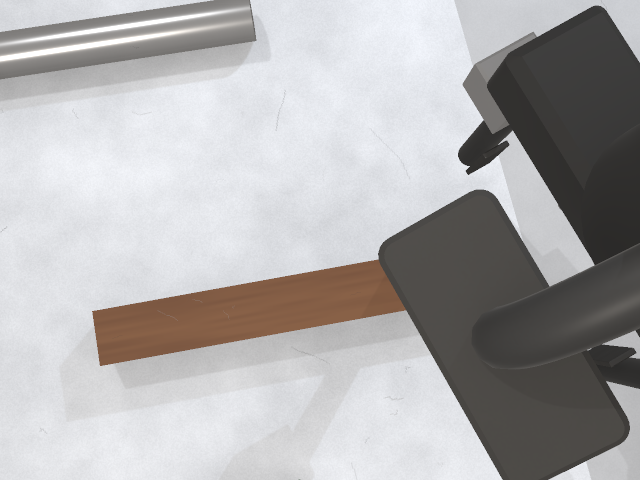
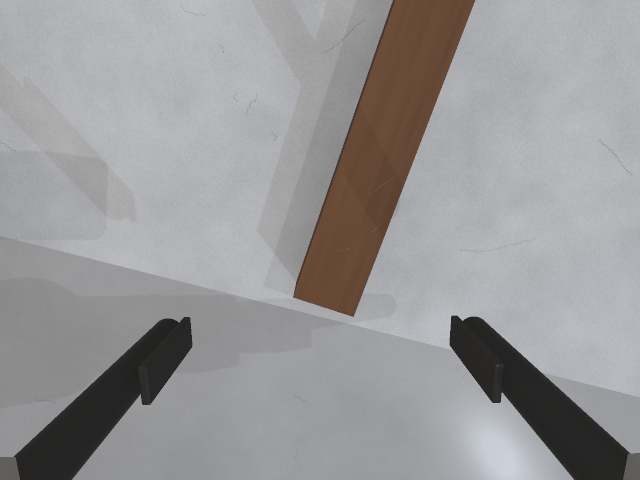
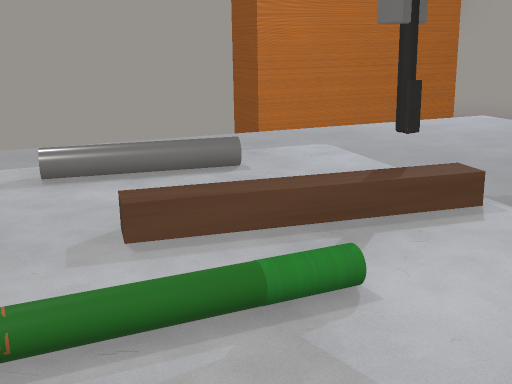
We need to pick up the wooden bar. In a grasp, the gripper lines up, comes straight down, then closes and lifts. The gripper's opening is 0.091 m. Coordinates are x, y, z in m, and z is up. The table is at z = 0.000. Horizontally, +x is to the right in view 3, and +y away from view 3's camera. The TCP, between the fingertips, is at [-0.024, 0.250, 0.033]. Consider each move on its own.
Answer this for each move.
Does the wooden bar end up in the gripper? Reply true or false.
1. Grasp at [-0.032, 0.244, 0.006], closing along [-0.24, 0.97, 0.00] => true
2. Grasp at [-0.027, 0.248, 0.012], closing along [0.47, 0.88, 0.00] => false
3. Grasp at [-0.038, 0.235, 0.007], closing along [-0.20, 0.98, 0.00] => true
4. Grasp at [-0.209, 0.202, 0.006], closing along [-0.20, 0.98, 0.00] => true
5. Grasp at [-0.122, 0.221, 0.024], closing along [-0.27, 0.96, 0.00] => false
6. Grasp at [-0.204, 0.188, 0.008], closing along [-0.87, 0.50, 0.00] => false
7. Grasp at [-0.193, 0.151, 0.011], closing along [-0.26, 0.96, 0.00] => false
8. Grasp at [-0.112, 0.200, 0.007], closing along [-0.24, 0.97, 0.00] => true
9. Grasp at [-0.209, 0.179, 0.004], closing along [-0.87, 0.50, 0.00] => false
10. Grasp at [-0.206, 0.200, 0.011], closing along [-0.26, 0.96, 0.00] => true
